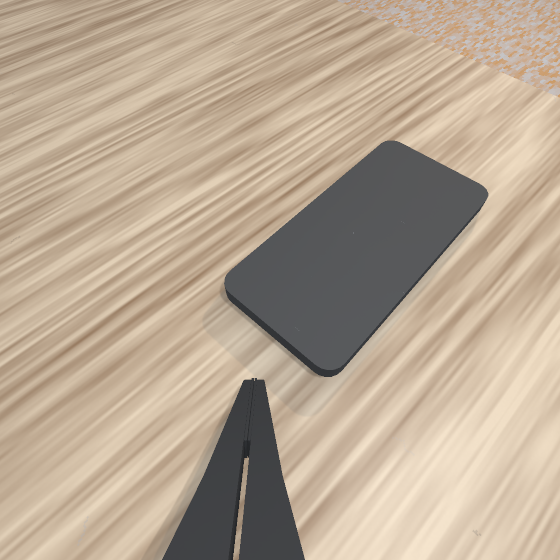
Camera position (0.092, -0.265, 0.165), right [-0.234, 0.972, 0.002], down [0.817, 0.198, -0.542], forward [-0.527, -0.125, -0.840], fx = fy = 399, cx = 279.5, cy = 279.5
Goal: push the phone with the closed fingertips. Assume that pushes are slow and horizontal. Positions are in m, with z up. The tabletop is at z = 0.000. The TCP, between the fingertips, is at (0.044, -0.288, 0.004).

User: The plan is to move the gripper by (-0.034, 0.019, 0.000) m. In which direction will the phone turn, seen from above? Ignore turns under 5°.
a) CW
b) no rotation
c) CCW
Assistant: b

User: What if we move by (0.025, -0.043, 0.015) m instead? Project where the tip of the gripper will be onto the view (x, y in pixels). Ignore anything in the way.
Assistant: (117, 410)

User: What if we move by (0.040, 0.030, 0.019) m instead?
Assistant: (311, 511)

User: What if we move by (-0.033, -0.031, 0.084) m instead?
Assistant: (165, 156)

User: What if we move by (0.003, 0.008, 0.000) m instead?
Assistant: (271, 396)

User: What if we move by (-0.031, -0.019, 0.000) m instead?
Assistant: (233, 311)
